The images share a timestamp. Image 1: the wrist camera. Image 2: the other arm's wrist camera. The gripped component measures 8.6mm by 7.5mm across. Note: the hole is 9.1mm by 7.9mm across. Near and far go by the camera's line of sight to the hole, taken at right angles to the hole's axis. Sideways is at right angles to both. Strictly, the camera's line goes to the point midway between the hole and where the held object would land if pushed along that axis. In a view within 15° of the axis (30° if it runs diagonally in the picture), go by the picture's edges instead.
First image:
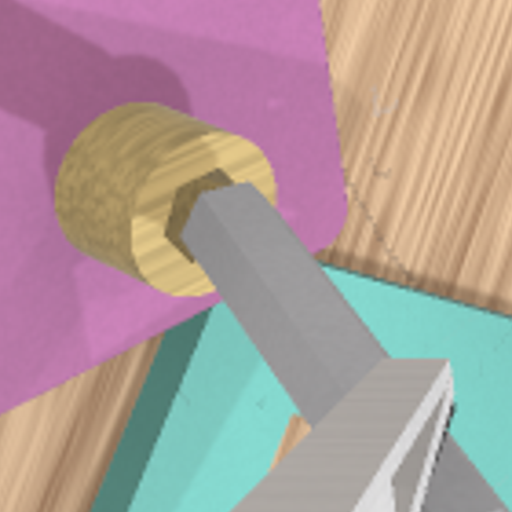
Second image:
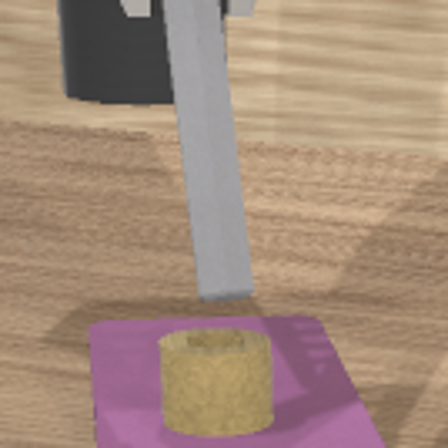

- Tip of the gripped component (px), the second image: (226, 298)

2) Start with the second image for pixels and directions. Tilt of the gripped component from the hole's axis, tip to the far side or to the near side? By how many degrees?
19.3 degrees to the near side

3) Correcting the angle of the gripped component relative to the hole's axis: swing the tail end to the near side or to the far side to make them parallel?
Near side
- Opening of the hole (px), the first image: (205, 215)

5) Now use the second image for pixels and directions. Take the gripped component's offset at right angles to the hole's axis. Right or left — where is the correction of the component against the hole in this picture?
Left

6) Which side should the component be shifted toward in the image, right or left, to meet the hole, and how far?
Left, 1.8 mm

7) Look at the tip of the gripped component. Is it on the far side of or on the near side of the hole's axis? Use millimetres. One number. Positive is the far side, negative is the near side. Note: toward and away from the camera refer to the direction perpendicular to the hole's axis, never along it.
+1.6

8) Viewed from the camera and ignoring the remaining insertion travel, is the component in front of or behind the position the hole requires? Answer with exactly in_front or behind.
behind
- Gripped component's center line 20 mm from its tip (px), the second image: (208, 151)
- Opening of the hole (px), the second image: (215, 341)
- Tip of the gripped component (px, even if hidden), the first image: (227, 220)
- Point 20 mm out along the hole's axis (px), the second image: (209, 194)
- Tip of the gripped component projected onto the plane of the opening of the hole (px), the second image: (228, 337)
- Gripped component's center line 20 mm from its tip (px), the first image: (308, 331)
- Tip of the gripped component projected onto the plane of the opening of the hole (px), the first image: (188, 203)

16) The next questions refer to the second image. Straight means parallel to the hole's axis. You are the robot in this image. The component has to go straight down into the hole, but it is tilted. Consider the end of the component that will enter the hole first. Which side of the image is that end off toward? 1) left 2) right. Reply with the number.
2

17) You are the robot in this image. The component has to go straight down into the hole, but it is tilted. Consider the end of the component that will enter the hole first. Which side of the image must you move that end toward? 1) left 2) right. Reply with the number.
1
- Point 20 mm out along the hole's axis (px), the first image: (352, 280)

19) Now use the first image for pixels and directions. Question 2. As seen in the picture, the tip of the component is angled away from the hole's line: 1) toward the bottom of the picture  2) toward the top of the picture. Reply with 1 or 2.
2

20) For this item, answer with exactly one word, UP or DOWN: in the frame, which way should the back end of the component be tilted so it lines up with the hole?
UP
